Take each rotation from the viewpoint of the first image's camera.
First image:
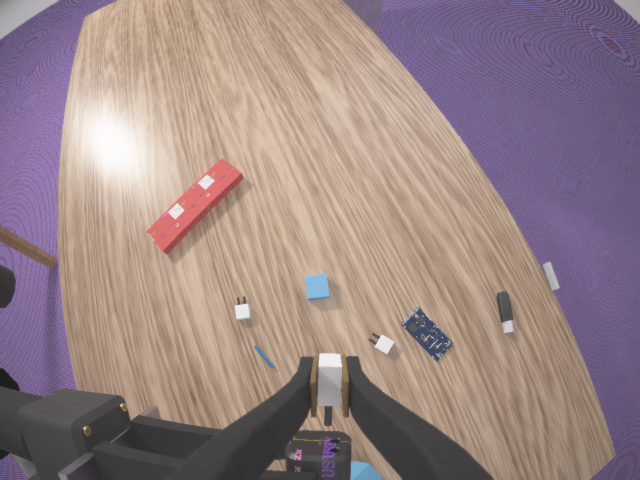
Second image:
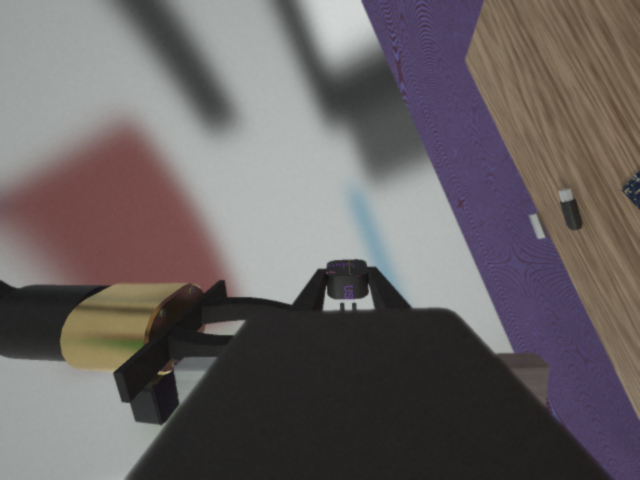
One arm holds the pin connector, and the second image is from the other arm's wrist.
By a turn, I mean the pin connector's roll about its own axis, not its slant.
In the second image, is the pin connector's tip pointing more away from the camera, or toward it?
Toward
